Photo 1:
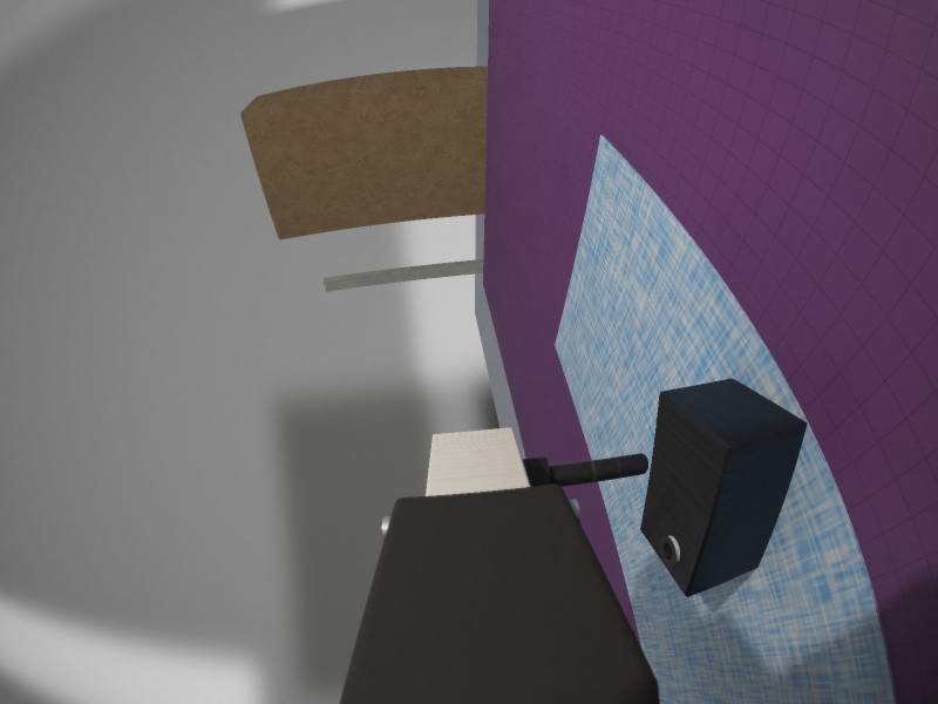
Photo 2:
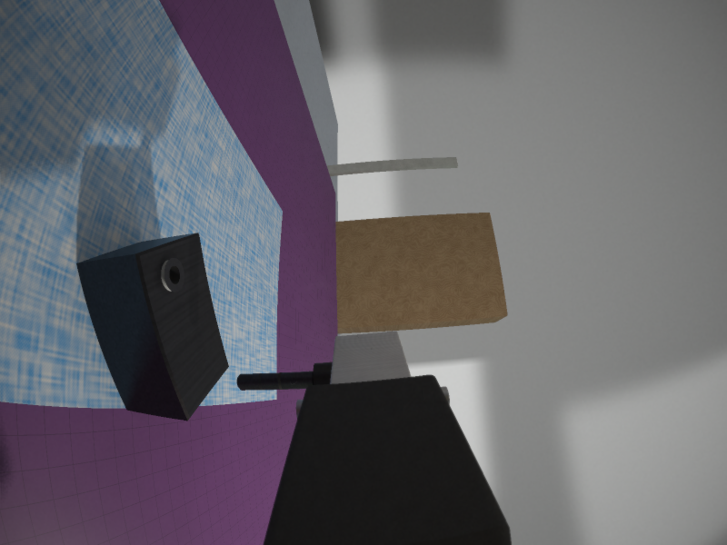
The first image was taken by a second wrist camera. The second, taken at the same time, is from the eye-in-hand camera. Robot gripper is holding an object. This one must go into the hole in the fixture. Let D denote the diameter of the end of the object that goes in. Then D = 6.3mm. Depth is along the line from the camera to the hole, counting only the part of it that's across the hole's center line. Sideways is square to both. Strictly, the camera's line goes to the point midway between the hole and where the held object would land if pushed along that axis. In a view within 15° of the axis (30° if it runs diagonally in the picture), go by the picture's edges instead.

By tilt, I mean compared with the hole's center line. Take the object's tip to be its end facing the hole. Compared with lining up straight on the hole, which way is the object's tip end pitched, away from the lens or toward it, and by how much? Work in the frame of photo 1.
Toward the lens, 3°
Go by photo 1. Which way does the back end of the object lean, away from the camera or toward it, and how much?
Away from the camera, 3 degrees.
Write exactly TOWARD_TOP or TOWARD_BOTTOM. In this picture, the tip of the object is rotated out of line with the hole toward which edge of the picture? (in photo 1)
TOWARD_BOTTOM
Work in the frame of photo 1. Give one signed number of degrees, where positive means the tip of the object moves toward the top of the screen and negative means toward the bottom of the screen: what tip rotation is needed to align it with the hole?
4
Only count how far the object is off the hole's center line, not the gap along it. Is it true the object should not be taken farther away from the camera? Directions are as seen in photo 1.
No
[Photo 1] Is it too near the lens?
Yes
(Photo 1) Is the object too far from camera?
No
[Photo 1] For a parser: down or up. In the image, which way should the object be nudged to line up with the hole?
down
